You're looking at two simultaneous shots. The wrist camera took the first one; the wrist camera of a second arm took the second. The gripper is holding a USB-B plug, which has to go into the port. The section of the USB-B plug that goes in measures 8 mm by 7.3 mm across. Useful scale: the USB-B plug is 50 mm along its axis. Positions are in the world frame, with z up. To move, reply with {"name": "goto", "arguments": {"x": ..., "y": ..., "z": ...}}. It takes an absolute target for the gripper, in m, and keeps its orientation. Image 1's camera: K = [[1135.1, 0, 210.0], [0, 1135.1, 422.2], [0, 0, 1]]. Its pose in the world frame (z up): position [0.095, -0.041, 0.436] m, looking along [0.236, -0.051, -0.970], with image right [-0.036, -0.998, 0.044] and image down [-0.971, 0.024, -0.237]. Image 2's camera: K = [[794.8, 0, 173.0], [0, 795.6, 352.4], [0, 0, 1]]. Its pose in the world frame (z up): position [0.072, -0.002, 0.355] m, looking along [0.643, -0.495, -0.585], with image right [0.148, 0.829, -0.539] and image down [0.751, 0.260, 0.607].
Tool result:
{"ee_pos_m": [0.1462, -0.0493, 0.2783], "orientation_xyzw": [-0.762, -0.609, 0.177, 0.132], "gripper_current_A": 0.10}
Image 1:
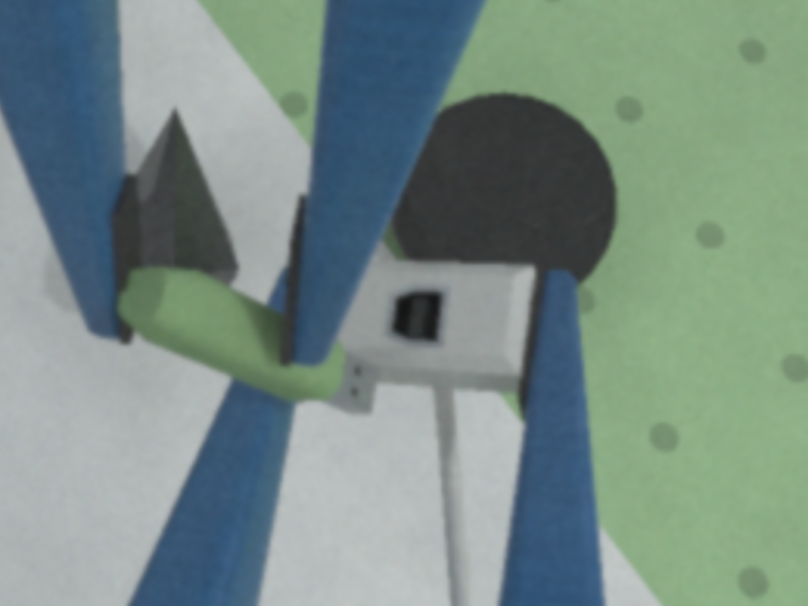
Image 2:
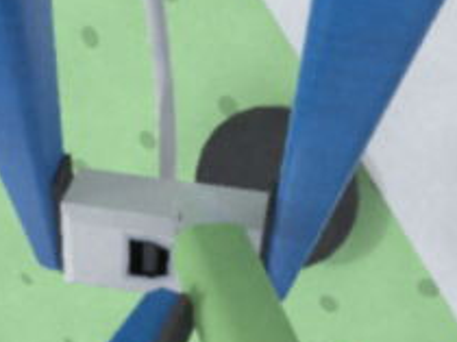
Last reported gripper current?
0.10 A

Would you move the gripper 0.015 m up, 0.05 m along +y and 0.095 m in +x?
{"name": "goto", "arguments": {"x": 0.2412, "y": 0.0007, "z": 0.2933}}
